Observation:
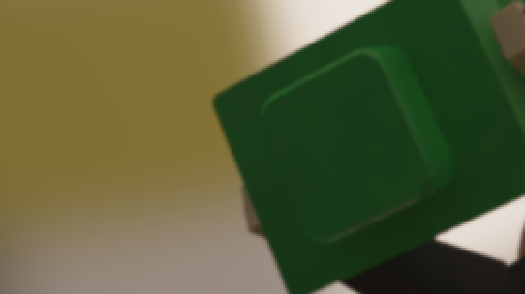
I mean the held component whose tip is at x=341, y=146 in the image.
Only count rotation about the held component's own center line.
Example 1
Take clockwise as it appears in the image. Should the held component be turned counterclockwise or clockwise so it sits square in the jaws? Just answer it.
Counterclockwise

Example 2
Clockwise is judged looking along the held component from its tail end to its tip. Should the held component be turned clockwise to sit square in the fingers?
Yes

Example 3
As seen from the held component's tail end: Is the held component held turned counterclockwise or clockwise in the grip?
Counterclockwise
